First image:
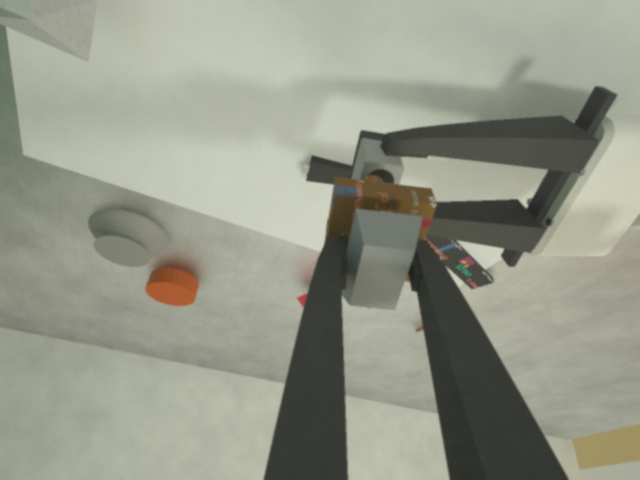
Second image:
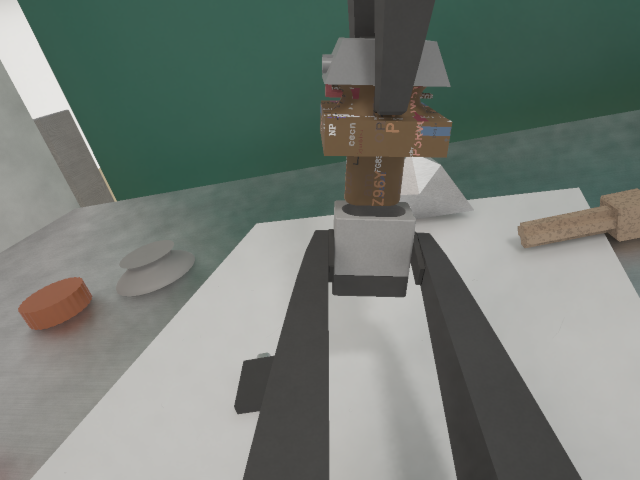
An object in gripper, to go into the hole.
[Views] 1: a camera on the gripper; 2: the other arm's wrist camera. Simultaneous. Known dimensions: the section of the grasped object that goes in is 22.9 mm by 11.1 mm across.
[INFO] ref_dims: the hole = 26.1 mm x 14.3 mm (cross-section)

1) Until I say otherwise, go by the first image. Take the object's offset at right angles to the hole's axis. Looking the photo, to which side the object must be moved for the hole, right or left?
Right
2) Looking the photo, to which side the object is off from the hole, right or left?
Left
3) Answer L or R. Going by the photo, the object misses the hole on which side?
L
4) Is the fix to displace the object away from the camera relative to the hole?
Yes
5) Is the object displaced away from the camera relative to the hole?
No
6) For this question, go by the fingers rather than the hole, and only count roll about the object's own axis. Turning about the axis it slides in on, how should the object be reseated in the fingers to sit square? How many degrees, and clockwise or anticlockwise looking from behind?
6 degrees anticlockwise
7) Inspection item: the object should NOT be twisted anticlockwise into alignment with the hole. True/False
True
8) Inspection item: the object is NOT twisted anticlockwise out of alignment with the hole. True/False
False
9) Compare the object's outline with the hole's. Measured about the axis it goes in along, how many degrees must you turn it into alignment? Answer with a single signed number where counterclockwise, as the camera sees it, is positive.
-3 degrees
